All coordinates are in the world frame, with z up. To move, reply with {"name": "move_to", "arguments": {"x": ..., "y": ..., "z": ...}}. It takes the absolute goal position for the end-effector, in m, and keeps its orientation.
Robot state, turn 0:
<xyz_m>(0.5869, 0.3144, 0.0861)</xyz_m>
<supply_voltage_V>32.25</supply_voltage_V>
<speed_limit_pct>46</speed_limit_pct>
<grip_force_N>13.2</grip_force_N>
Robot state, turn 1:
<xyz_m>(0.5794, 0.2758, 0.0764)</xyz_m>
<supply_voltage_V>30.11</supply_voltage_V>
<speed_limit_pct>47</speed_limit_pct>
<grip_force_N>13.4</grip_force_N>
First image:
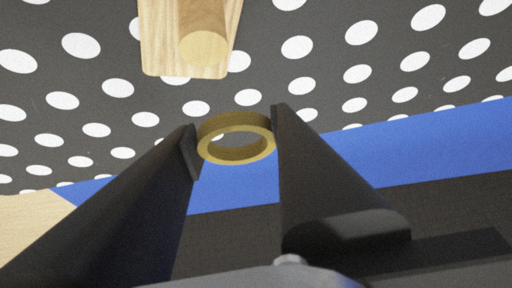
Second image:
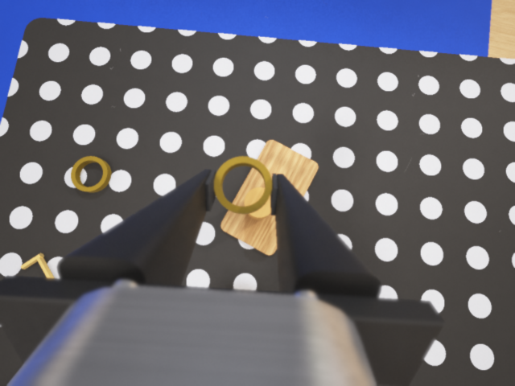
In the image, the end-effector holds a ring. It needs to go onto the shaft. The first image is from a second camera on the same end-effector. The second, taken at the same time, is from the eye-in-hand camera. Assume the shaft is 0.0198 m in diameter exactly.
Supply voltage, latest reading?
30.11 V
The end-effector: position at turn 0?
(0.5869, 0.3144, 0.0861)
